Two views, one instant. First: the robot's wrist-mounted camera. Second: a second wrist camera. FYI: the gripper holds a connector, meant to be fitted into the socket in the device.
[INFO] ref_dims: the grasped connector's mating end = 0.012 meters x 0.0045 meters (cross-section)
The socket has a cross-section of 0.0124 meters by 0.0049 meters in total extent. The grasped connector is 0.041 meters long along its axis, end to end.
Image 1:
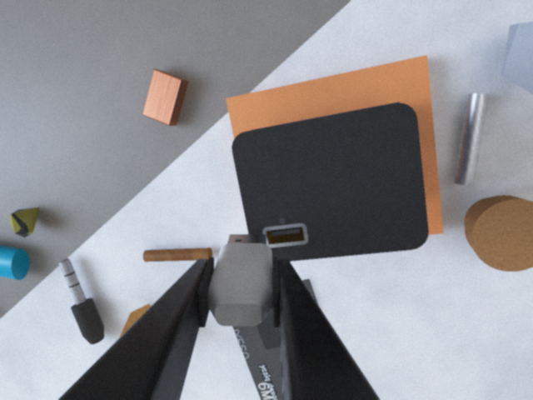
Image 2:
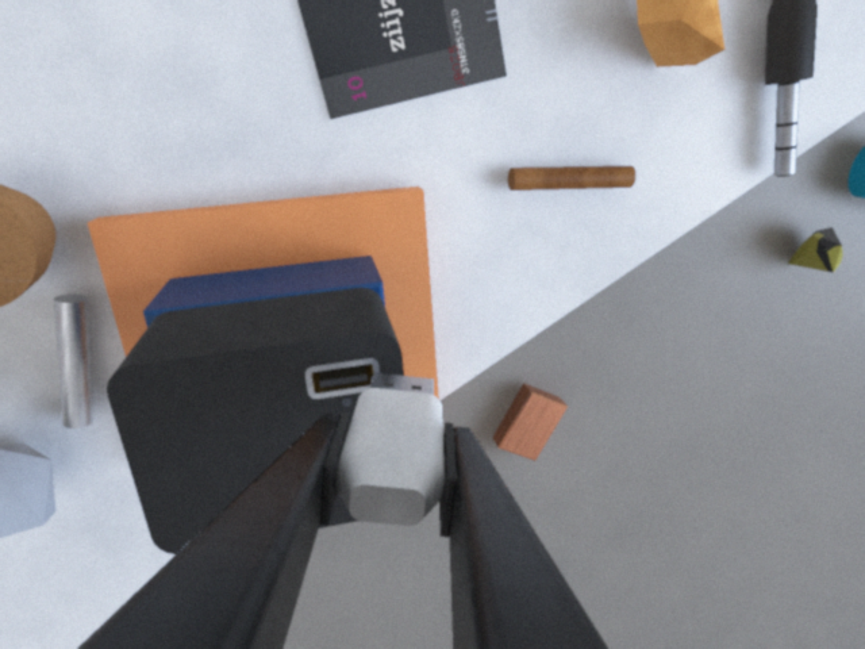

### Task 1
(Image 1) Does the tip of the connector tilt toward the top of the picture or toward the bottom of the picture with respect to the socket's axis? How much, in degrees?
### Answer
up, 3°

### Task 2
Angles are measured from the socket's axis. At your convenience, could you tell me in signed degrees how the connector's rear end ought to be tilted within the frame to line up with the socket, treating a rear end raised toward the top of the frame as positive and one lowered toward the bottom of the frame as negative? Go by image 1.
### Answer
+3°

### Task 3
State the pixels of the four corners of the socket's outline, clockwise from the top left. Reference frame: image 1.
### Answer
(265, 230), (302, 226), (304, 240), (268, 244)

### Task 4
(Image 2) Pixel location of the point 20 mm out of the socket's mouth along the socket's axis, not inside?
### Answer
(349, 428)

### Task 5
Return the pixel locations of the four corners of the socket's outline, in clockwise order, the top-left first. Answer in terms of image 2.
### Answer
(310, 372), (372, 363), (375, 384), (314, 394)

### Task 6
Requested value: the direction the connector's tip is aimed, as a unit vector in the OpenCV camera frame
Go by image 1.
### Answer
[0.00, -0.28, 0.96]

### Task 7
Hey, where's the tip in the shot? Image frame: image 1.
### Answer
(248, 240)

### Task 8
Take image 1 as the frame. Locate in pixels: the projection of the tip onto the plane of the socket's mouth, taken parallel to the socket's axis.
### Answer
(251, 235)

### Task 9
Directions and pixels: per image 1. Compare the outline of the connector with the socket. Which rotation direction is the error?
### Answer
Clockwise

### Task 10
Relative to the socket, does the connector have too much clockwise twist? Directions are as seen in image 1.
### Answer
Yes.

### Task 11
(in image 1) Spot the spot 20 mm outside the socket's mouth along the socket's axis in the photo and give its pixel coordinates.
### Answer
(274, 258)

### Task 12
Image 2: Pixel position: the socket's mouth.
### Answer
(343, 378)

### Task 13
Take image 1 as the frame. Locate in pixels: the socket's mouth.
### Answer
(285, 235)

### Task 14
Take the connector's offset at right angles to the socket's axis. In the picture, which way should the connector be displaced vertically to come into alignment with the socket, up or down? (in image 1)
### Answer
Up

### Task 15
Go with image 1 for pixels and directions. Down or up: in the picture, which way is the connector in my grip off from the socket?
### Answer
down

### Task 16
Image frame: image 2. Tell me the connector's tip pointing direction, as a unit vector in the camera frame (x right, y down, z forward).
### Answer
[0.00, -0.28, 0.96]

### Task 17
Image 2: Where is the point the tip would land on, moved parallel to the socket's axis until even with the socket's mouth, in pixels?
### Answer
(399, 376)

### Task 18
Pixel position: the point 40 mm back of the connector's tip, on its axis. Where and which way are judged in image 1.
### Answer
(238, 311)

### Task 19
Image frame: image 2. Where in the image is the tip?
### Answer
(402, 385)

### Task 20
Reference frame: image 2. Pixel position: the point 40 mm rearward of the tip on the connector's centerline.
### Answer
(387, 500)

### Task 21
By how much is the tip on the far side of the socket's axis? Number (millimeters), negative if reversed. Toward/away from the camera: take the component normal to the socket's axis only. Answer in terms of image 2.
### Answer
2.5
